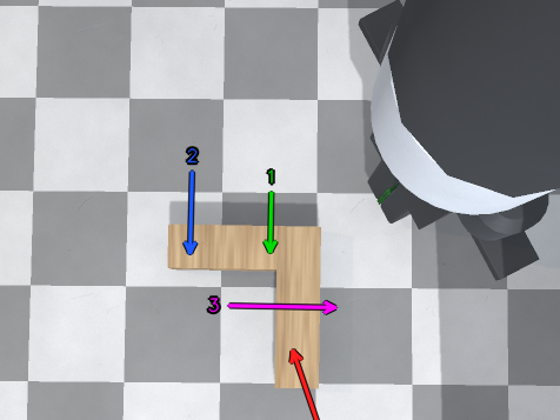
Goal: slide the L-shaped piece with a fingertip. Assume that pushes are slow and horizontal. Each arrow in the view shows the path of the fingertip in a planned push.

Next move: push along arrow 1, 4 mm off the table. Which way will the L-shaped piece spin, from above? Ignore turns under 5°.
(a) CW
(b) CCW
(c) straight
c
